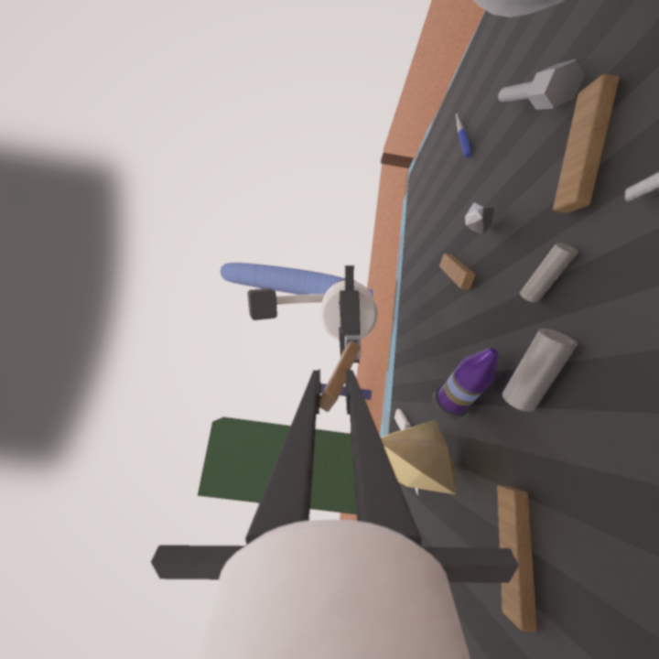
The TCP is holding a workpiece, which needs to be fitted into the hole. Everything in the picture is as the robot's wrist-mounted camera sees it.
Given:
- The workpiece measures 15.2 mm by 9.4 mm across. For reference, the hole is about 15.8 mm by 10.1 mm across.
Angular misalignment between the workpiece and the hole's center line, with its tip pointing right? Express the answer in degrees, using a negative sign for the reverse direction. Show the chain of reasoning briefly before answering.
Tip at (351, 349)
50 mm back along its center line: (333, 388)
If it were straight, that would be at (353, 370)
The difference has a component of 20.5 px left
At about 1.55 px/mm, that's 20.5 / 1.55 = 13.2 mm
Its rear end leans asin(13.2 / 50) = 15° that way, so its tip points right
Answer: 15
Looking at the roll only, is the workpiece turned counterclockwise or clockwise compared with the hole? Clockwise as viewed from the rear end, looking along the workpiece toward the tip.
Clockwise
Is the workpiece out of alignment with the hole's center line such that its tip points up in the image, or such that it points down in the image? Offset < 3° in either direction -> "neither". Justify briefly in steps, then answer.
Tip at (351, 349)
50 mm back along its center line: (333, 388)
If it were straight, that would be at (353, 370)
The difference has a component of 21.2 px down in the image
At about 1.47 px/mm, that's 21.2 / 1.47 = 14.4 mm
Its rear end leans asin(14.4 / 50) = 17° that way, so its tip points up in the image
Answer: Up
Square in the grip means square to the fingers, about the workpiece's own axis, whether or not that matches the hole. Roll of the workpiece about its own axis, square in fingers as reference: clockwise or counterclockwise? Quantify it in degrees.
Clockwise, 27°
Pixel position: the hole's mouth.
(353, 348)
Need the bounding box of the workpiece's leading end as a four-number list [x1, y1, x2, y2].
[343, 340, 360, 357]
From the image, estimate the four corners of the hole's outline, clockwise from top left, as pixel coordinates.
(347, 339), (359, 339), (358, 357), (347, 357)
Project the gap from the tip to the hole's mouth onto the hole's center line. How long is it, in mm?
Hard to tell at this size: about 0 to 20 mm. A closer look would help.
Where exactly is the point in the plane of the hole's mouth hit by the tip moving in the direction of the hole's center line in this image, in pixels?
(351, 344)
